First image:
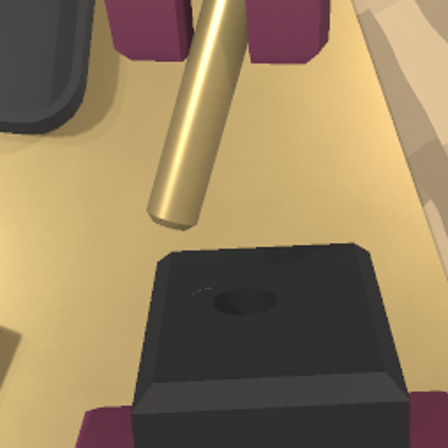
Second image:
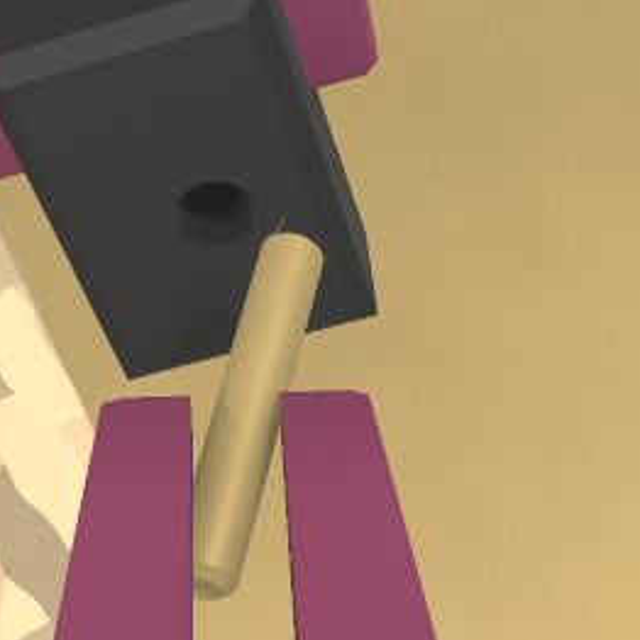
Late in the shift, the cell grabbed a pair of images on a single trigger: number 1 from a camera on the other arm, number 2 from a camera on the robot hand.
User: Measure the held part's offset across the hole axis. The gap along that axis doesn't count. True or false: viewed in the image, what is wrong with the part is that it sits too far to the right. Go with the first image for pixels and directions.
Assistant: False
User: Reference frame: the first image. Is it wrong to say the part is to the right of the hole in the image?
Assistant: Yes
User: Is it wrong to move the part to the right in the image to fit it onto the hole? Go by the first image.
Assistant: No
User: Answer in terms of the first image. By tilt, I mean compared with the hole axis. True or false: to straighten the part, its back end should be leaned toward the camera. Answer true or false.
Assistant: true
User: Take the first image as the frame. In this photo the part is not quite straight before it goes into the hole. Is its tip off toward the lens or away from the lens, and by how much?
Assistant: Toward the lens, 9°
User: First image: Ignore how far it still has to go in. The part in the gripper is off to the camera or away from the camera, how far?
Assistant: To the camera, 0.8 mm.
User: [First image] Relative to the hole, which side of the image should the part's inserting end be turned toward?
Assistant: Right
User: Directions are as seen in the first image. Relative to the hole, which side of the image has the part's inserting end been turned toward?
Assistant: Left
